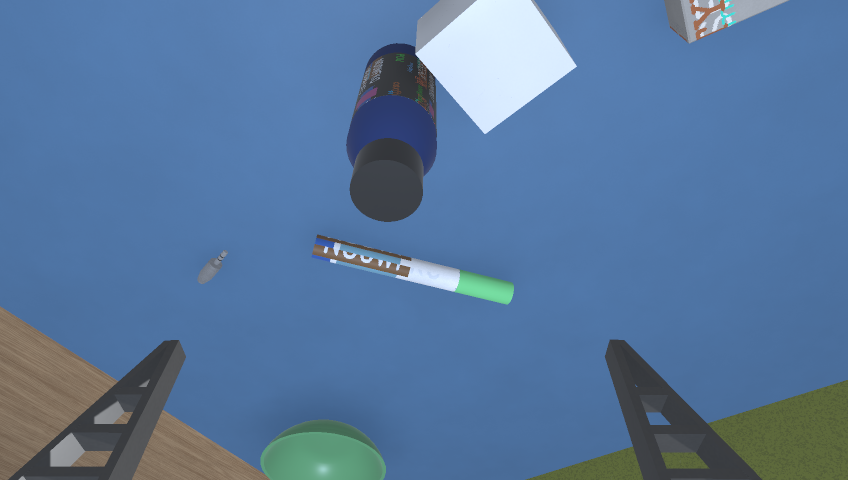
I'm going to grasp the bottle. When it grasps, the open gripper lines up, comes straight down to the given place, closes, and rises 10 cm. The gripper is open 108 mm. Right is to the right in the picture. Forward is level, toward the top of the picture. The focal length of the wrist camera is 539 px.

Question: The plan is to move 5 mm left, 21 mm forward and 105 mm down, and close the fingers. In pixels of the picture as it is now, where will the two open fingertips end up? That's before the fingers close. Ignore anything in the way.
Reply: (254, 103) and (533, 101)

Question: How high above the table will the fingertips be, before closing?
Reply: 92 mm

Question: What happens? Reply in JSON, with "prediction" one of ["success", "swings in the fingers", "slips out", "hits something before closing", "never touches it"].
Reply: {"prediction": "never touches it"}
